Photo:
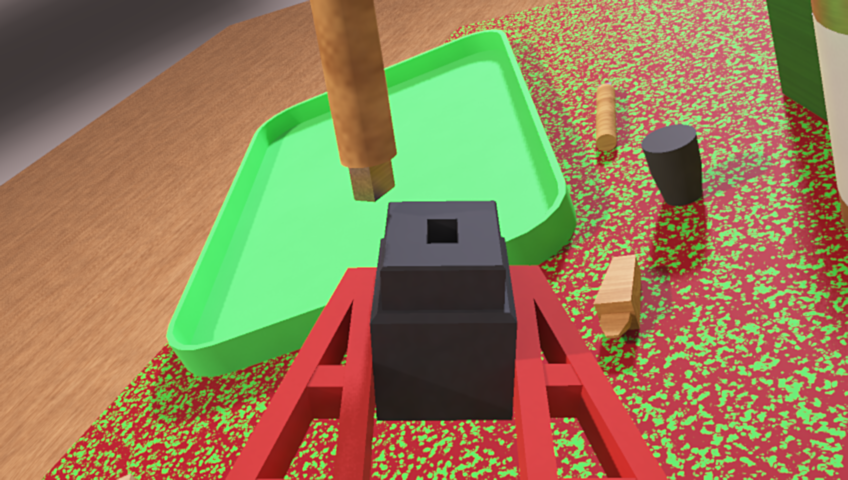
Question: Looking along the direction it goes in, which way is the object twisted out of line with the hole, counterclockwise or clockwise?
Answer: It's twisted 26.1° clockwise out of line.
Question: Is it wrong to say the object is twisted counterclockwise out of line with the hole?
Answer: Yes
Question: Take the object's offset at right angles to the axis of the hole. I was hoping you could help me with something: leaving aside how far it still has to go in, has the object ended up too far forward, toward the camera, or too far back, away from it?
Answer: back
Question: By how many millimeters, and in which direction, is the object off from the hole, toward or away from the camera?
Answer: 6.7 mm away from the camera
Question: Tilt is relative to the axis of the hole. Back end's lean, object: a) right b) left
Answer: b
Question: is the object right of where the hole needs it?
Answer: no
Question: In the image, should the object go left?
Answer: No
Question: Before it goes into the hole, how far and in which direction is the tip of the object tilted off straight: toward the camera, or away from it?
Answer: 6.0° toward the camera
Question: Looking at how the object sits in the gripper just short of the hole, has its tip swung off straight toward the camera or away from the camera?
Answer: Its tip has swung 6.0° toward the camera.
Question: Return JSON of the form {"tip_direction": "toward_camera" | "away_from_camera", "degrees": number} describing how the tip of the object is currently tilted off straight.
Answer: {"tip_direction": "toward_camera", "degrees": 6.0}
